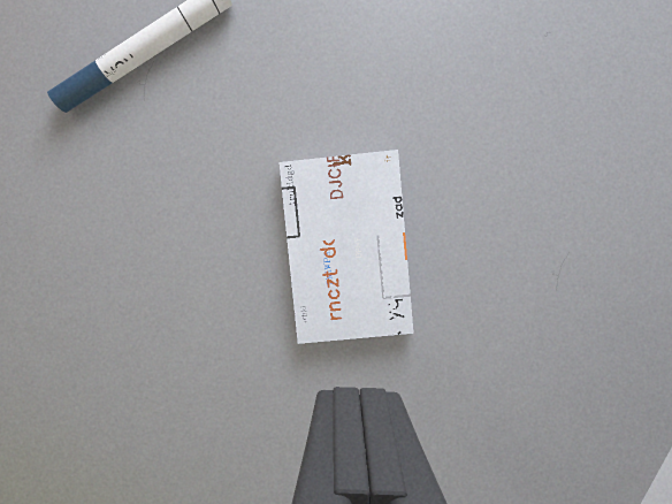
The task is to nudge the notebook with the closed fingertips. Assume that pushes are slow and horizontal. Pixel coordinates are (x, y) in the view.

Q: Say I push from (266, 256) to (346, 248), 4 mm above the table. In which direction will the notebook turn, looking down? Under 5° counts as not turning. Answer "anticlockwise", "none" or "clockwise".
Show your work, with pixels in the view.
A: In the view, it goes mostly right.
The center of mass is at (346, 248).
The push's line passes through the center of mass.
Pushing right, through the center of mass, slides it with almost no turn.
Answer: none
